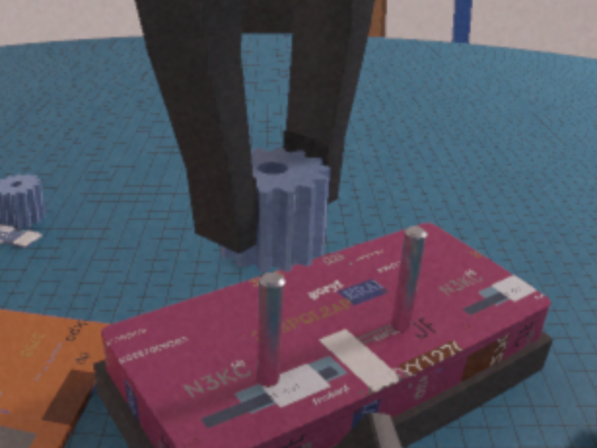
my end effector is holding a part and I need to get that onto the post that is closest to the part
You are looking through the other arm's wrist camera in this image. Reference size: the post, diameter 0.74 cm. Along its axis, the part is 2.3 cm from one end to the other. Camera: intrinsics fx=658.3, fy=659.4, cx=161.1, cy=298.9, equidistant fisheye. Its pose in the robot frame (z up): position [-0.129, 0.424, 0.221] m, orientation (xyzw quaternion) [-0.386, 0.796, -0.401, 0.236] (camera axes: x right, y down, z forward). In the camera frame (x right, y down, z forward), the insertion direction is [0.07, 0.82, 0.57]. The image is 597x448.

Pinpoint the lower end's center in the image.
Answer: (271, 243)

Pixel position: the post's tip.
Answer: (272, 277)

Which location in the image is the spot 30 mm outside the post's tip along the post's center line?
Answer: (274, 181)

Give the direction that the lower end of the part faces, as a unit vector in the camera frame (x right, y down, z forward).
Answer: [0.07, 0.82, 0.57]

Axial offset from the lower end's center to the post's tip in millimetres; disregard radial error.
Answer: 11.8 mm

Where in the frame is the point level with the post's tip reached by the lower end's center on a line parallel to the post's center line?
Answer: (270, 279)

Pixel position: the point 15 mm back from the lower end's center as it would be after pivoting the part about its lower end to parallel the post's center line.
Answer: (272, 194)

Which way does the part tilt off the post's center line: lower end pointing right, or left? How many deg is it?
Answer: 0.0°

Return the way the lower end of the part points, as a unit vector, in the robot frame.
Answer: [0.00, 0.00, -1.00]

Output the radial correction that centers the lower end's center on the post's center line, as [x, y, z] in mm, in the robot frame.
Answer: [0.5, -1.1, 0.0]

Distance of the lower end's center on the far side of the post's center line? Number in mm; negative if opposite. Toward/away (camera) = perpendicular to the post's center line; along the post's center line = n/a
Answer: -1.1

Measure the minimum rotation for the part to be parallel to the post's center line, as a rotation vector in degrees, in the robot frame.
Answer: [0, 0, 0]
